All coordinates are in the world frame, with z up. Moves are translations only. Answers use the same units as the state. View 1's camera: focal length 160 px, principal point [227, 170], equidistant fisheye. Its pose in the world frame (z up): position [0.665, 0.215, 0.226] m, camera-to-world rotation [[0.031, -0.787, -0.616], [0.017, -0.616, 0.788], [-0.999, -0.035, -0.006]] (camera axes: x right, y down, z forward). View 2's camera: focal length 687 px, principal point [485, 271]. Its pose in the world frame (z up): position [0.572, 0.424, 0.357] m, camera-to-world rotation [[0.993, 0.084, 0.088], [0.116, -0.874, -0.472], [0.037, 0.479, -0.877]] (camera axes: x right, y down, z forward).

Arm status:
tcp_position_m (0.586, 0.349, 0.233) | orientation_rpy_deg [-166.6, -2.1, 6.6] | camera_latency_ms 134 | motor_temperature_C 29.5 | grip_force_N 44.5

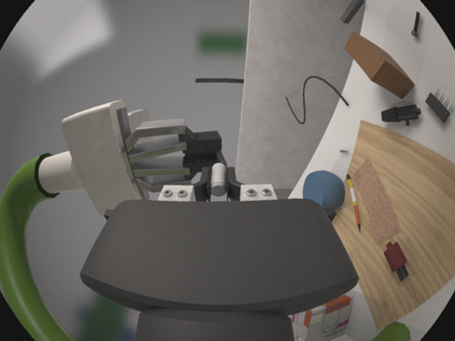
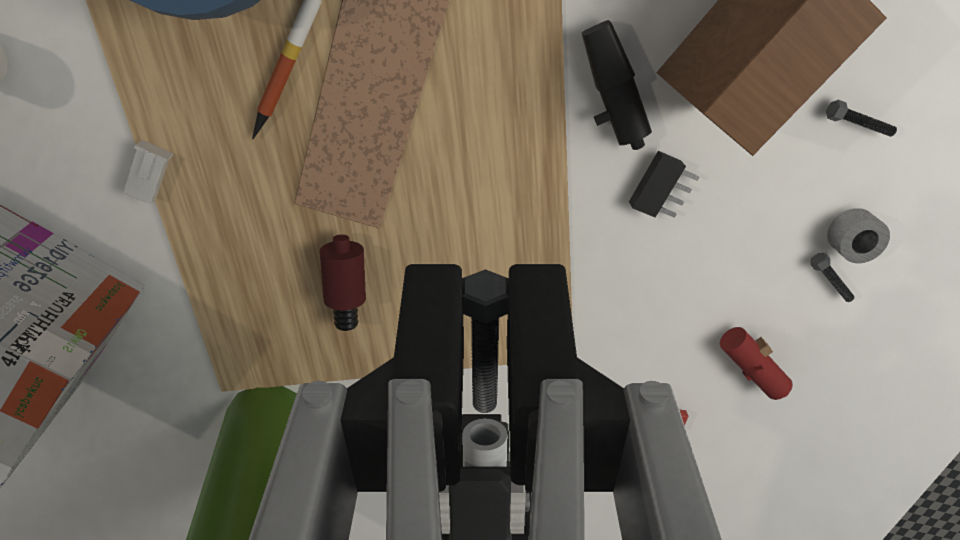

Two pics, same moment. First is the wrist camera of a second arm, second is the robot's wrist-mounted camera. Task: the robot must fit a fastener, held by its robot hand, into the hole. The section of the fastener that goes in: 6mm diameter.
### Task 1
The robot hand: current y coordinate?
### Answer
0.349

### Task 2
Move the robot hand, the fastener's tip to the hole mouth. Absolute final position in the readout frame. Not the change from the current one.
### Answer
(0.587, 0.342, 0.236)
